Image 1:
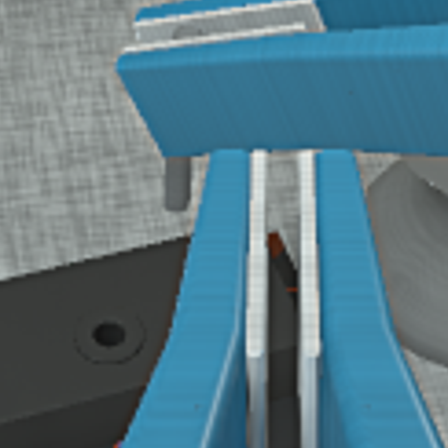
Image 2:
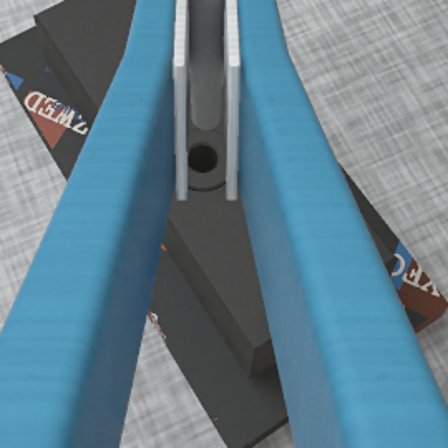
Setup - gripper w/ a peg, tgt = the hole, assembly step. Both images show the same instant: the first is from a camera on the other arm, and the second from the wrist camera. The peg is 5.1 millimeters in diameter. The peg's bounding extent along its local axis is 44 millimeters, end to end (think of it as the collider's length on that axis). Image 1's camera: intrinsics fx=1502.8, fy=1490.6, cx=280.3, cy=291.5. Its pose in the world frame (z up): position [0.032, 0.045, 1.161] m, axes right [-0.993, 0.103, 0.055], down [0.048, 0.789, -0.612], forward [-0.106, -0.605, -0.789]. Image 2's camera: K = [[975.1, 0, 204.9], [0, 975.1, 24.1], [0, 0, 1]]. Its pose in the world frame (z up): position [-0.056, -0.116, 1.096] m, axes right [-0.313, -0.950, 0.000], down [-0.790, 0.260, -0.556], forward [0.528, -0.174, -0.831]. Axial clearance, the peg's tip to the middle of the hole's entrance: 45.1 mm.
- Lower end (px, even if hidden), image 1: (176, 205)
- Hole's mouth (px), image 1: (109, 332)
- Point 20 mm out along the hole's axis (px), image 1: (105, 275)
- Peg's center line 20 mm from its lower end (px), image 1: (181, 133)
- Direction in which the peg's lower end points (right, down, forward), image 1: [-0.10, 0.60, 0.79]
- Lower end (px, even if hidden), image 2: (206, 118)
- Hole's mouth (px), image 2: (202, 157)
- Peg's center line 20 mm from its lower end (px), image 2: (206, 63)
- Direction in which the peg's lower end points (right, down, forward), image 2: [0.00, 0.52, 0.86]
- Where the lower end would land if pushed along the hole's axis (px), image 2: (206, 219)
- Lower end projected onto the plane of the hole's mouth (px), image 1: (176, 343)

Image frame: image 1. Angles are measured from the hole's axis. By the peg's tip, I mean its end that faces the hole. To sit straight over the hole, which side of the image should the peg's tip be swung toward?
Right

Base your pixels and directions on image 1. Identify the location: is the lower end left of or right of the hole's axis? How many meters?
0.0140 m right

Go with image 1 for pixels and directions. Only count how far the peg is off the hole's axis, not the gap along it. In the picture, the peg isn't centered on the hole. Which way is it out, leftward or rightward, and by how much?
Rightward, 14.0 mm

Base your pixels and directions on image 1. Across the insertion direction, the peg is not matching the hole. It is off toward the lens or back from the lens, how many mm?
Toward the lens, 3.5 mm.

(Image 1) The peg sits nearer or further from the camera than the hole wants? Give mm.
Nearer, 3.5 mm.

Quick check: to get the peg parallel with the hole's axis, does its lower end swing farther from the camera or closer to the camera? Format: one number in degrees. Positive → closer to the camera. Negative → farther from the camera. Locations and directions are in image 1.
1

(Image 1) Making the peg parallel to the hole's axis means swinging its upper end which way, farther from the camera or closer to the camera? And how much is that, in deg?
1° farther

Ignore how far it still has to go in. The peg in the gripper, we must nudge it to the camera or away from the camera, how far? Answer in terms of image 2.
Away from the camera, 14.4 mm.
